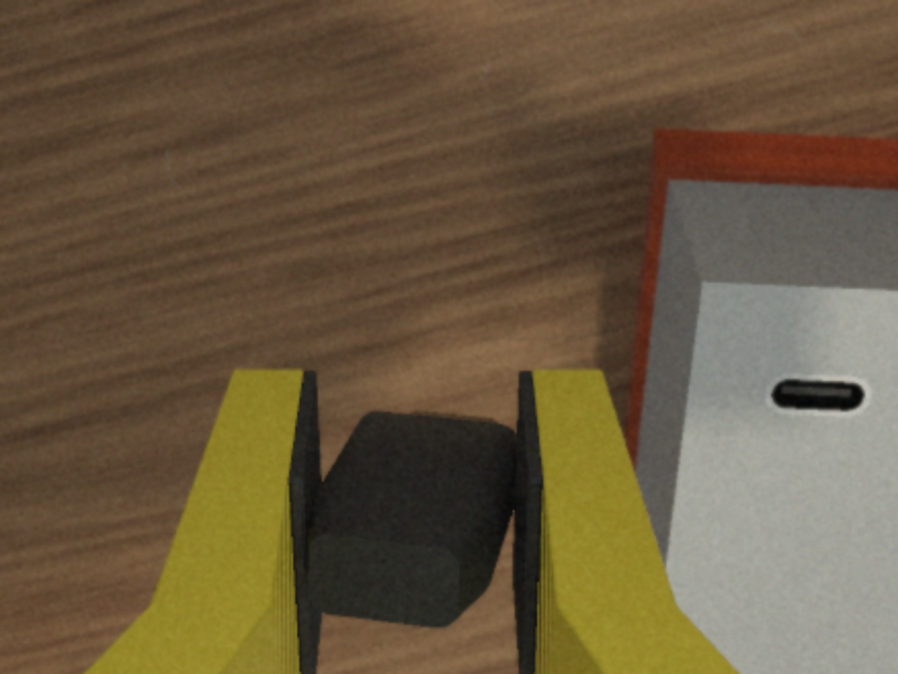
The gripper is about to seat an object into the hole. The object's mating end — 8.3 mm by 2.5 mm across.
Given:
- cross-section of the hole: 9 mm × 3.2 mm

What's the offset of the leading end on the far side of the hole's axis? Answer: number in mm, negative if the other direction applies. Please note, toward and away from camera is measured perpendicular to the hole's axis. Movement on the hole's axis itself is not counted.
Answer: -14
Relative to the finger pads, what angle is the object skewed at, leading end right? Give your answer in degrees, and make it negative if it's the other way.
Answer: 10.6
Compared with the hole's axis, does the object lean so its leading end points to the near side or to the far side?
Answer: far side
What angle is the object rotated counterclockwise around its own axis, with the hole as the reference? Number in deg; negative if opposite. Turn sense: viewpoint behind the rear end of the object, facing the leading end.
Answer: 0.8
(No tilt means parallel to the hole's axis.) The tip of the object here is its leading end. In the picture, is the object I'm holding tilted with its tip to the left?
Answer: No
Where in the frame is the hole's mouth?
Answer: [817, 395]
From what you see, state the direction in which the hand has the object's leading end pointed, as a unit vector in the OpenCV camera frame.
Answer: [0.18, -0.36, 0.91]
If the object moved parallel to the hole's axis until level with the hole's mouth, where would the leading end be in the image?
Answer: [456, 334]
